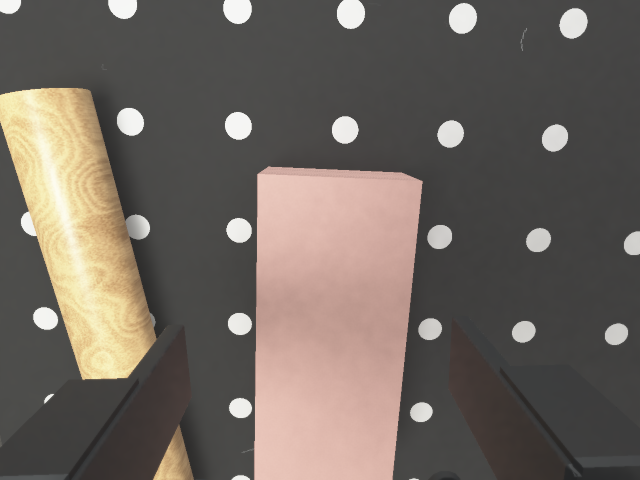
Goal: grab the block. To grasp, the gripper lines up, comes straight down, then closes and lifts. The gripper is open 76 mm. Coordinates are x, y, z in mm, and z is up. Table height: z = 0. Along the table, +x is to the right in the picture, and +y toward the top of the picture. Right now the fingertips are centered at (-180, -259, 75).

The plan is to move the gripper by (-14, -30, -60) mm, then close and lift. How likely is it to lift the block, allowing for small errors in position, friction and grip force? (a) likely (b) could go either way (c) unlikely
c

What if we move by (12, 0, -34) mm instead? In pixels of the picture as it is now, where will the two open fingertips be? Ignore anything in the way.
(246, 313) and (452, 307)

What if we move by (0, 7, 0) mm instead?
(187, 336) and (450, 329)
